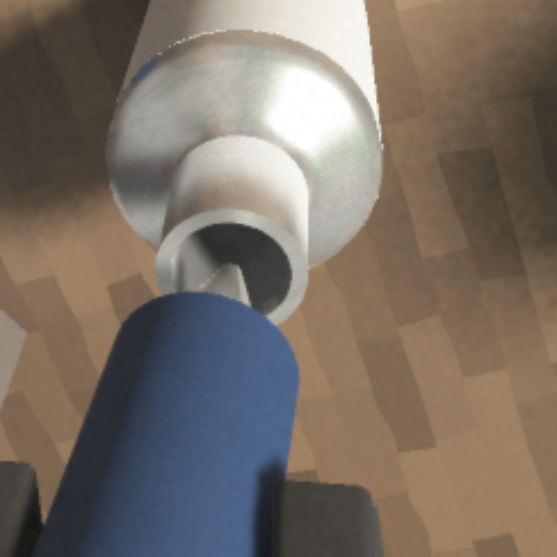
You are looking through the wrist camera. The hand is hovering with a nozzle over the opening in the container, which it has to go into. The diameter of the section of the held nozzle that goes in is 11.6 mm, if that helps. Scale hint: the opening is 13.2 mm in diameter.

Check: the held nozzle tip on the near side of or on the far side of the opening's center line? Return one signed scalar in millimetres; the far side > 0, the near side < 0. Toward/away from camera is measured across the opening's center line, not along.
-1.3

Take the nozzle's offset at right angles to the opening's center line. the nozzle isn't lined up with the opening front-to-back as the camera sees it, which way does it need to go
back, away from the camera

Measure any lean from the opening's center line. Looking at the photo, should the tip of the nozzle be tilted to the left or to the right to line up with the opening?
To the left.

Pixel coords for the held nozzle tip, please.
[230, 272]

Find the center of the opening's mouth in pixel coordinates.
[231, 274]

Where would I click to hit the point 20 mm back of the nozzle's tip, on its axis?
[197, 397]

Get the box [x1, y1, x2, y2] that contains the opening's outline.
[170, 222, 291, 323]

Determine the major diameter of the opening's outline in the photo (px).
121 px

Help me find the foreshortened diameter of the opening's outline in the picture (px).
99 px

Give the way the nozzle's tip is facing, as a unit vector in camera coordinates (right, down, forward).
[0.20, -0.41, 0.89]

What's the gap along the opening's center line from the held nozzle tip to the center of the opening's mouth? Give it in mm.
1.5 mm

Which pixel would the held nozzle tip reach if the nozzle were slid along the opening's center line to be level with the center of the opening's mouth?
[231, 264]

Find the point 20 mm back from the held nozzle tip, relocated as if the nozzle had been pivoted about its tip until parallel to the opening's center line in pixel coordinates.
[217, 400]
